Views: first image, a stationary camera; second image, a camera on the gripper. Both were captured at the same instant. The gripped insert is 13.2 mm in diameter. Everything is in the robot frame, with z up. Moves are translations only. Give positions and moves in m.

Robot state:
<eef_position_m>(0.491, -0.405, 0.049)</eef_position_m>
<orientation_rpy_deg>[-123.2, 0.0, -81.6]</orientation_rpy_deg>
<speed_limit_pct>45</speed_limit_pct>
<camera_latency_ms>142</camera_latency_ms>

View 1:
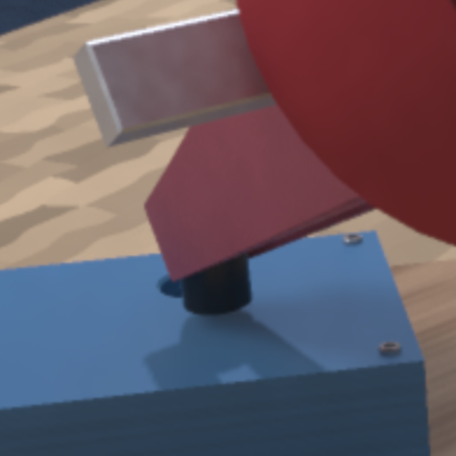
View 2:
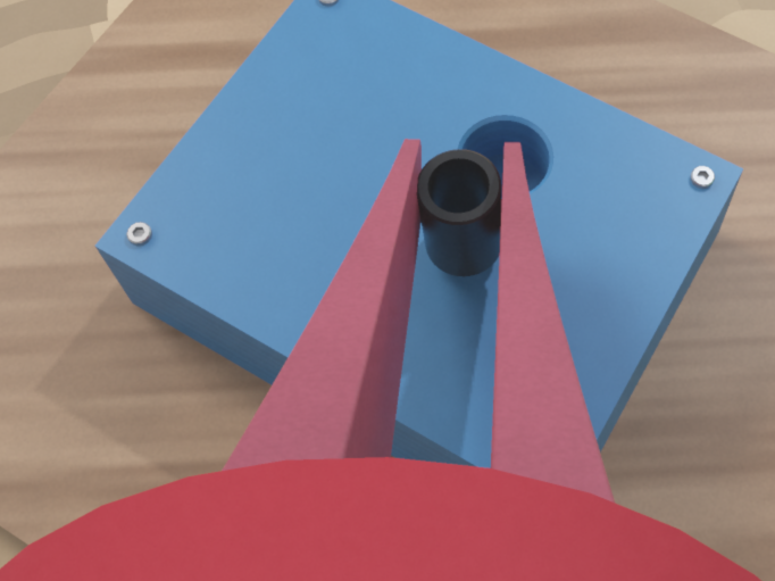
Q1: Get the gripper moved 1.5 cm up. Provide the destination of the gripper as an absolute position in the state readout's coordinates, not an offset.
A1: (0.491, -0.405, 0.064)
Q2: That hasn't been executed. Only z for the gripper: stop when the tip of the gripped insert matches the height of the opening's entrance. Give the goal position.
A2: (0.491, -0.405, 0.046)
